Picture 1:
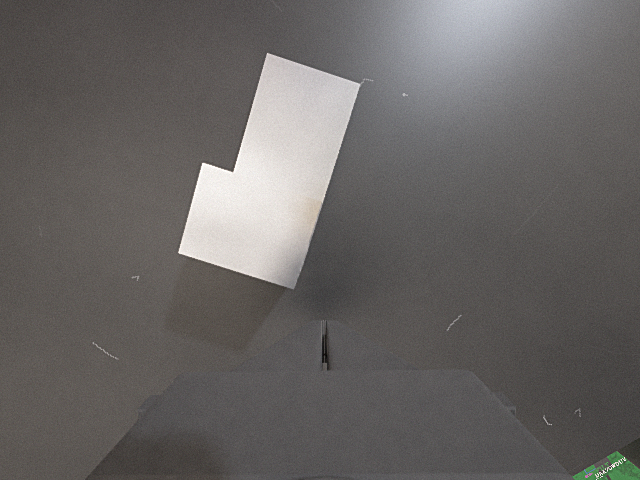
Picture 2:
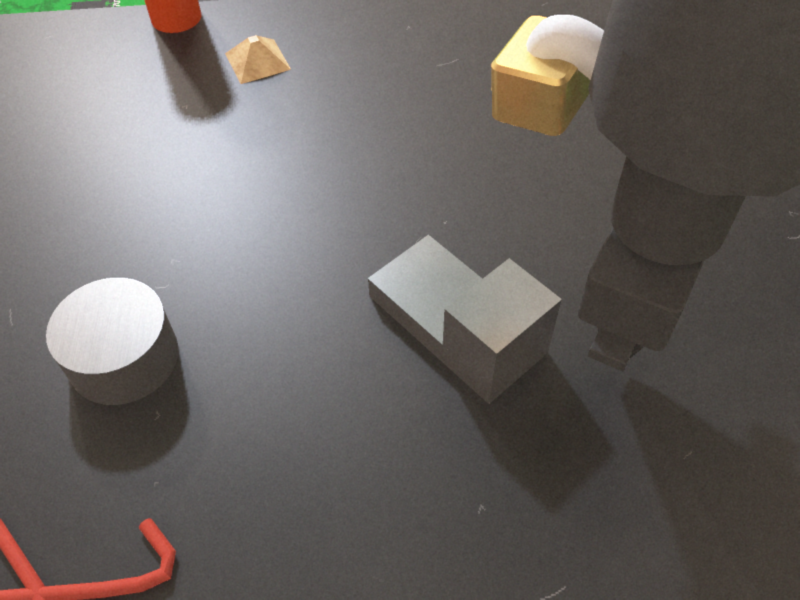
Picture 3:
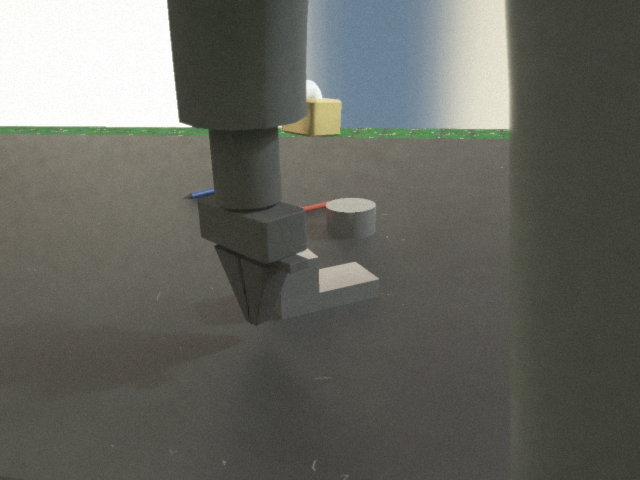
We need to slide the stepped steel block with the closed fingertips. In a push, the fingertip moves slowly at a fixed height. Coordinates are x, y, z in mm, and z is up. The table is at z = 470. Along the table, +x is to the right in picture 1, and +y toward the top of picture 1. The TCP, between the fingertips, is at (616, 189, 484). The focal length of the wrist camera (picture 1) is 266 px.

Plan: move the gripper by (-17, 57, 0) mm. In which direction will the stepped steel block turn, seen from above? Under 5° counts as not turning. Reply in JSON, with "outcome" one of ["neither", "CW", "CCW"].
{"outcome": "neither"}

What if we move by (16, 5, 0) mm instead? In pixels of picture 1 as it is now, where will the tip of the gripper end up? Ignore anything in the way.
(359, 322)

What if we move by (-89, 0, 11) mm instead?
(107, 343)
